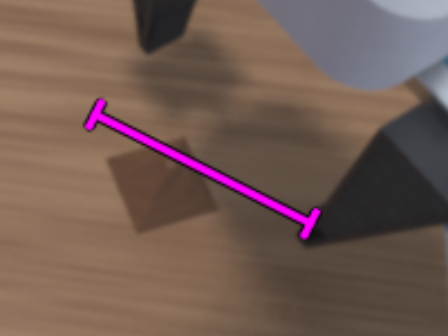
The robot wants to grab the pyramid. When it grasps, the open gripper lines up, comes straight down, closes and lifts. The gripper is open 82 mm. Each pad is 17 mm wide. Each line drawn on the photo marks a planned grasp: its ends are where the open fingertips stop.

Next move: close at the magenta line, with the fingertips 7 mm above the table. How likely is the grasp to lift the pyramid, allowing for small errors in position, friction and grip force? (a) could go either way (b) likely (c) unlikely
c
